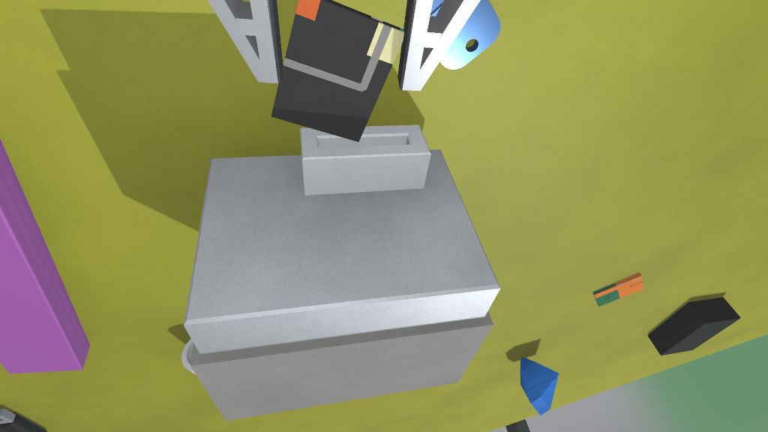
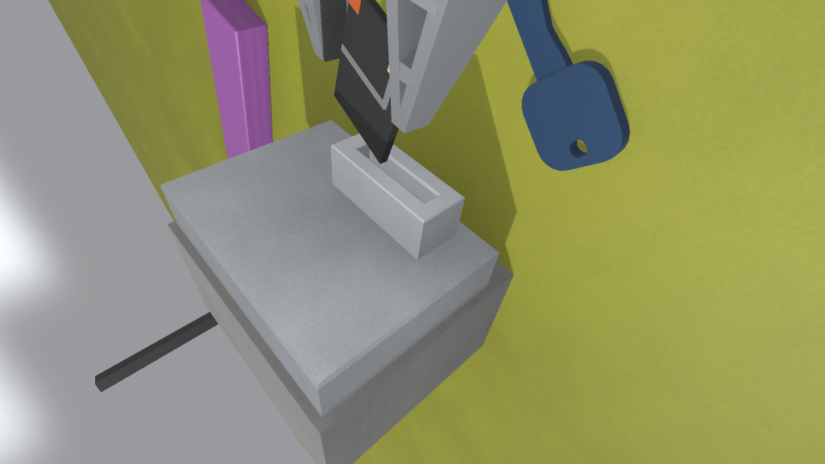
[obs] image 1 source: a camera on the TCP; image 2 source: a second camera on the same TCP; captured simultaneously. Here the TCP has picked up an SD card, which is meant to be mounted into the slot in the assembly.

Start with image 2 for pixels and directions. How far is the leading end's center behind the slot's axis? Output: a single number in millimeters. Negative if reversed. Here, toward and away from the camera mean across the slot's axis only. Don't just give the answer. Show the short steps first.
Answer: Image 2: leading end at (359,128), slot at (395,169)
Image 1: leading end at (316,128), slot at (365,140)
Let g be the gap along the axis, d the offset away from image 2's camera, and s the offset to the right in image 2
s ≈ -9.5 mm
In image 2 it looks 9.8 mm out along the axis: 0.78 g + 0.63 d + 0.03 s = 9.8
In image 1 it looks -13.3 mm across the axis (right is positive): -0.87 d + 0.5 s = -13.3
Solving: g = 5.0 mm, d = 9.8 mm
Answer: 9.8

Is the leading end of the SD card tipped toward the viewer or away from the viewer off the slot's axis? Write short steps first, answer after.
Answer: If it were straight, the SD card would be seen about 56° from end-on
It's seen about 42° from end-on
Its back end leans 56 - 42 = 14° toward the viewer, so its leading end points away from the viewer
Answer: away

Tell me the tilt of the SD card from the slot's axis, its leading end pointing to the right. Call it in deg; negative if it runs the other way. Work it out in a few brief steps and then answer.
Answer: Leading end at (359,128)
30 mm back along its center line: (384,28)
If it were straight, that would be at (359,5)
The difference has a component of 25.8 px to the right
At about 4.92 px/mm, that's 25.8 / 4.92 = 5.2 mm
Its back end leans asin(5.2 / 30) = 10° that way, so its leading end points to the left
Answer: -10

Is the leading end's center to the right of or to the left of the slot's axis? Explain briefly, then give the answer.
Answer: Leading end at (359,128), slot at (395,169)
Gap along the axis ≈ 5.2 mm
Pushed straight in, it lands at (359,144)
Its miss has a component of 36.6 px to the left
Scale that way ≈ 3.84 px/mm
Offset = 36.6 / 3.84 = 9.5 mm
Answer: left

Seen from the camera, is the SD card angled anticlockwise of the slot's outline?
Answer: No
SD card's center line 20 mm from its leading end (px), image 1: (339,61)
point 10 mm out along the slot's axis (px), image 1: (367,109)
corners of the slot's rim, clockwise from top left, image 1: (318,136), (407,134), (410,143), (319,146)
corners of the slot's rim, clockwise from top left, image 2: (356,147), (369,141), (437,194), (424,201)
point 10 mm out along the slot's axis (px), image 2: (397,136)
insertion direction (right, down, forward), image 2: [-0.10, 0.68, 0.73]
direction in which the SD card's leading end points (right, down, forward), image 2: [-0.28, 0.47, 0.84]
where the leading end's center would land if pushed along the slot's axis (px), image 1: (317,143)
